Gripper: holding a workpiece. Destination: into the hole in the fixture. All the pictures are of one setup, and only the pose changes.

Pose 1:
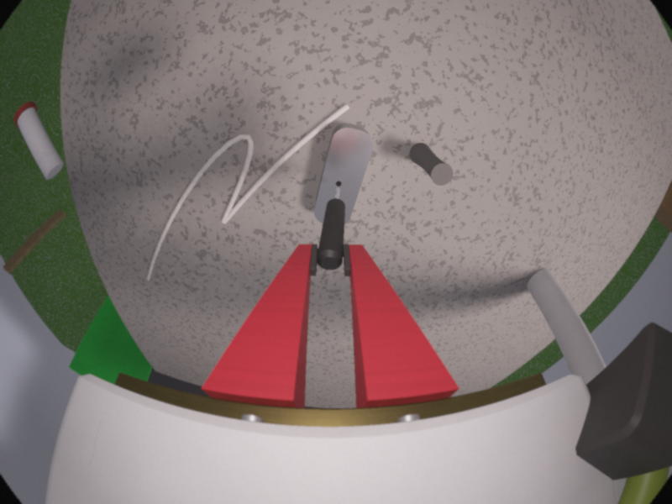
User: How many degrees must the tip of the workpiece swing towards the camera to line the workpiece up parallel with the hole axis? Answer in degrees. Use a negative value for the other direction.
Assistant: 1

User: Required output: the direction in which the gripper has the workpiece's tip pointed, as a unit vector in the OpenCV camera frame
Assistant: [0.06, -0.62, 0.79]

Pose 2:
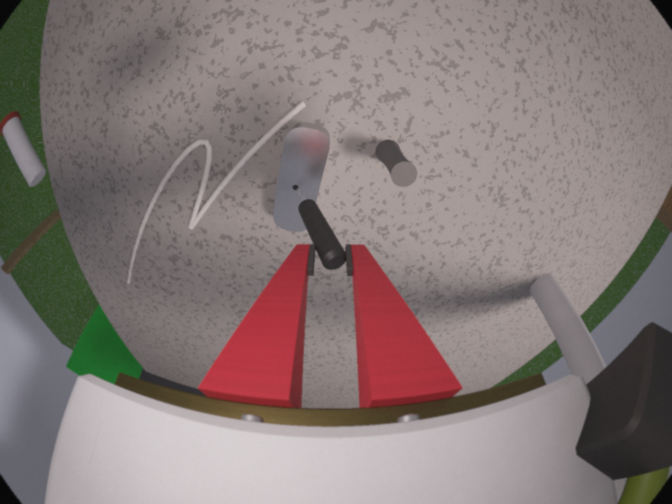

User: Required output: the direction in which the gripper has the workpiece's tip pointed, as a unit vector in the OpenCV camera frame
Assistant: [-0.33, -0.60, 0.73]

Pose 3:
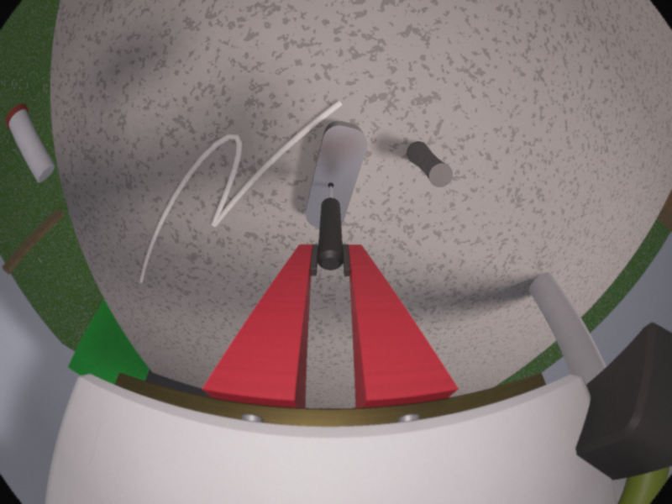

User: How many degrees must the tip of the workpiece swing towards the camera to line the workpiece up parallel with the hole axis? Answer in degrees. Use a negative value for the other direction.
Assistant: 0

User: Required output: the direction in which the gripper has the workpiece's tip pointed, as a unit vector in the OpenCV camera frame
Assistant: [-0.01, -0.63, 0.78]

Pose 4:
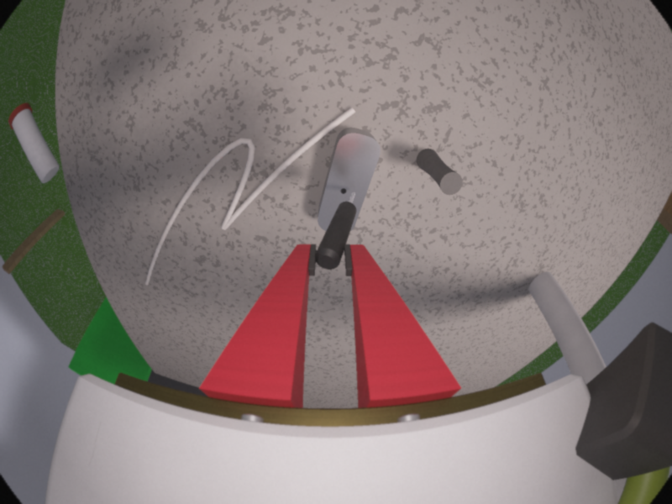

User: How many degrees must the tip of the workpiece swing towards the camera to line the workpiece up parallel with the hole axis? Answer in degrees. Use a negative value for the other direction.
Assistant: 5

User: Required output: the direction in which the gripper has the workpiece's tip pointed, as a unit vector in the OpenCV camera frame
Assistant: [0.21, -0.57, 0.79]

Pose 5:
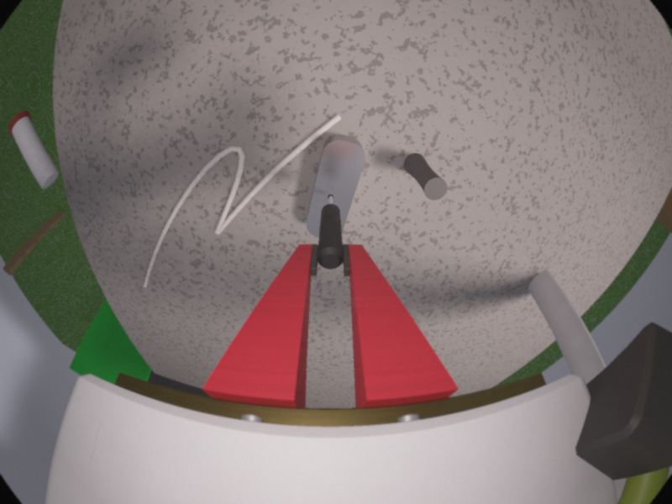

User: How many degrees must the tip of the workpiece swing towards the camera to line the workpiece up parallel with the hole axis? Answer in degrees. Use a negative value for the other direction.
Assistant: 6

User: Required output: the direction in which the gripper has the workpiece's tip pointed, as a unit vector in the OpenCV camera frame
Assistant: [-0.02, -0.54, 0.84]
